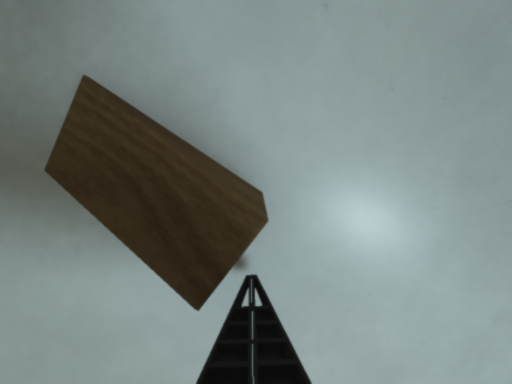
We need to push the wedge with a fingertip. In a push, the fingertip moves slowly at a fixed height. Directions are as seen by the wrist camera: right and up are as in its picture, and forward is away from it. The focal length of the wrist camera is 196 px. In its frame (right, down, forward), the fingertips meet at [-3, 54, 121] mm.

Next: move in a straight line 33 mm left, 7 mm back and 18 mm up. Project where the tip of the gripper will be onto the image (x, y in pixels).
[194, 254]

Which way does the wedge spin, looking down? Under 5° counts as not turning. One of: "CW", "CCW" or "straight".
CW
